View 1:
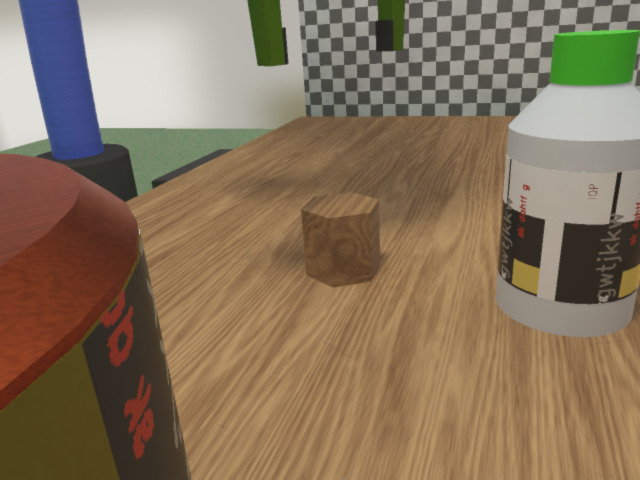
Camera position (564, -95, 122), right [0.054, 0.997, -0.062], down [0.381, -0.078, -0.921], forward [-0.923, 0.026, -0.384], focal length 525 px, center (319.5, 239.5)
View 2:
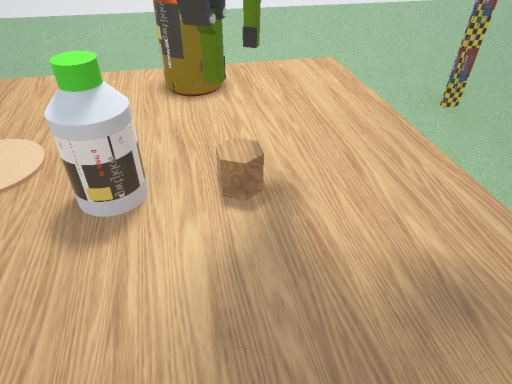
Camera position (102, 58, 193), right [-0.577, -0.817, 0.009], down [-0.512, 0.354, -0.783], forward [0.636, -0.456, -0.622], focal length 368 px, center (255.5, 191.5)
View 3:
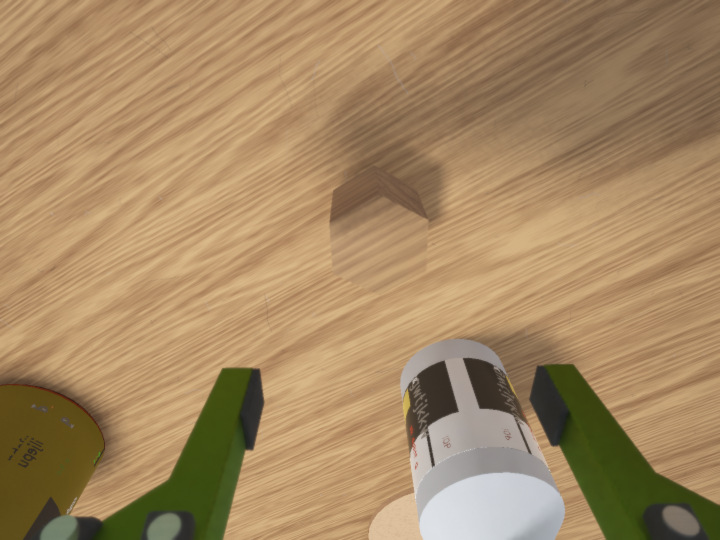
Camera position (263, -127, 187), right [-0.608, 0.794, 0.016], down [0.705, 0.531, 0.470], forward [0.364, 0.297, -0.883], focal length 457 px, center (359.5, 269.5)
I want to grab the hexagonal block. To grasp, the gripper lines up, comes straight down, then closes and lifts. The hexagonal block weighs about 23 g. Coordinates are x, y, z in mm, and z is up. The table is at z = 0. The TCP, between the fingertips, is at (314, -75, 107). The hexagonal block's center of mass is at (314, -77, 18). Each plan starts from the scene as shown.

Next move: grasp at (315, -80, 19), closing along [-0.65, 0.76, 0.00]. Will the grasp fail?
No.

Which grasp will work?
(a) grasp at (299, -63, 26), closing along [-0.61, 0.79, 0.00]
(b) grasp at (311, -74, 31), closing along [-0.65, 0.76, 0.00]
(b)

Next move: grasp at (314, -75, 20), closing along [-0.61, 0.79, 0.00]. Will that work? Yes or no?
Yes

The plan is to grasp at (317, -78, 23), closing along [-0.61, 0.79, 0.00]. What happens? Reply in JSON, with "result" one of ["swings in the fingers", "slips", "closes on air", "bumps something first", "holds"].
{"result": "holds"}

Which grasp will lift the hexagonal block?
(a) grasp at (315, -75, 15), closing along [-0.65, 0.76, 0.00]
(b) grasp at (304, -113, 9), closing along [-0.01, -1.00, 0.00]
(a)

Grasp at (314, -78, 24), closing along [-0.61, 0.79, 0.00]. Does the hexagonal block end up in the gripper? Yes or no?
Yes

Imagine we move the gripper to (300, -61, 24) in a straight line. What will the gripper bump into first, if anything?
The hexagonal block
